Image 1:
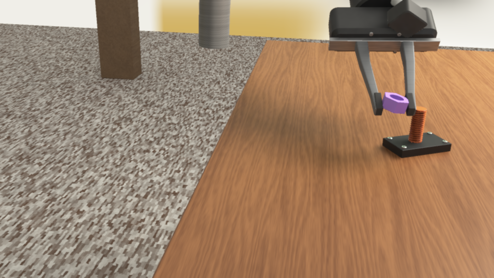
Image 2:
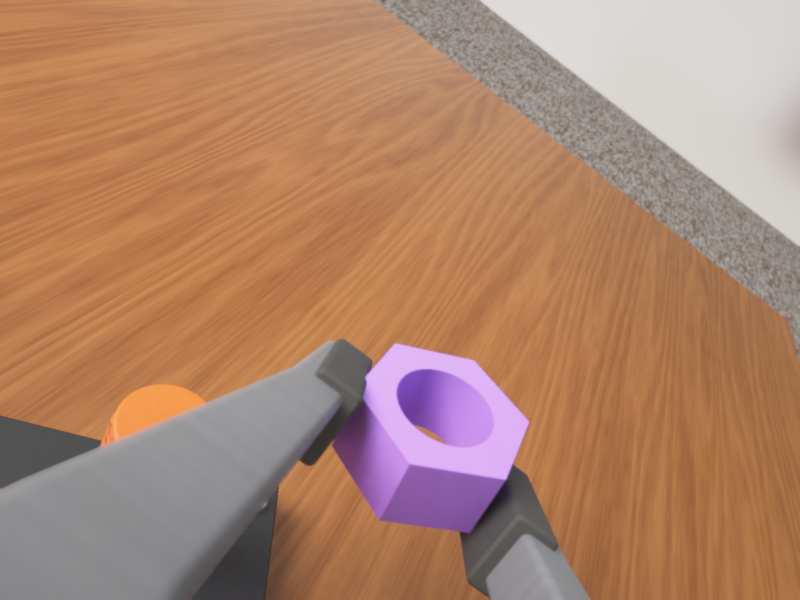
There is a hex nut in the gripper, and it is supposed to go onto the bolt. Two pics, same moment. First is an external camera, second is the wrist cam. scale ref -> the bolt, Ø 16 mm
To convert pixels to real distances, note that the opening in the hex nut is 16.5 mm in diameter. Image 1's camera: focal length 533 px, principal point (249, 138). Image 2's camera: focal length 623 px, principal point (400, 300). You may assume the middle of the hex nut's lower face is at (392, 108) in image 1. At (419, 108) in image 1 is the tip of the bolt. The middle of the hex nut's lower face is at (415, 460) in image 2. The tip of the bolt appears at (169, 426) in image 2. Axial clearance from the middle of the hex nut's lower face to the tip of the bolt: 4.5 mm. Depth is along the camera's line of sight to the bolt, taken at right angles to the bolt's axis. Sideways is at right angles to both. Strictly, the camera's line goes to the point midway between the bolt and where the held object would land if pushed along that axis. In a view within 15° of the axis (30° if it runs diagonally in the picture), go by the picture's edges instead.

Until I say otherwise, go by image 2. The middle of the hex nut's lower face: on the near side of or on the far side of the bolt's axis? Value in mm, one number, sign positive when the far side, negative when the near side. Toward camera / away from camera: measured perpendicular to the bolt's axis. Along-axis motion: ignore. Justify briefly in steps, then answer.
Image 2: bottom at (415, 460), bolt at (169, 426)
Image 1: bottom at (392, 108), bolt at (419, 108)
Let g be the gap along the axis, d the offset away from image 2's camera, and s the offset to the right in image 2
s ≈ 33.9 mm
In image 2 it looks 10.3 mm out along the axis: 0.56 g + 0.79 d - 0.25 s = 10.3
In image 1 it looks -3.9 mm out along the axis: 0.95 g - 0.29 d - 0.06 s = -3.9
Solving: g = 4.3 mm, d = 20.7 mm
Answer: 20.7

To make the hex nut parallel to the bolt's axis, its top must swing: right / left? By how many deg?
12° right

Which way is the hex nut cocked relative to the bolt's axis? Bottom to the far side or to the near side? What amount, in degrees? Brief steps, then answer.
Bottom at (415, 460)
10 mm back along its center line: (437, 421)
If it were straight, that would be at (447, 430)
The difference has a component of 1.9 px to the far side
At about 4.34 px/mm, that's 1.9 / 4.34 = 0.4 mm
Its top leans asin(0.4 / 10) = 2° that way, so its bottom points to the near side
Answer: 2° to the near side

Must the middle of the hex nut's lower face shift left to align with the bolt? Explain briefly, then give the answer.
Bottom at (415, 460), bolt at (169, 426)
Gap along the axis ≈ 4.5 mm
Pushed straight on, it lands at (402, 473)
Its miss has a component of 211.7 px right
Scale that way ≈ 6.24 px/mm
Offset = 211.7 / 6.24 = 33.9 mm
Answer: yes
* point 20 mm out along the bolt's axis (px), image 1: (422, 91)
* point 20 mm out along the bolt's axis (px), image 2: (211, 344)
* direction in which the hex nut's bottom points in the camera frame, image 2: [-0.33, 0.78, 0.54]
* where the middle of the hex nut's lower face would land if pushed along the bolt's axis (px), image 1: (392, 112)

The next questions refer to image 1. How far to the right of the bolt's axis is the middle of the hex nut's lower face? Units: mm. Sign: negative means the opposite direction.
-29.5
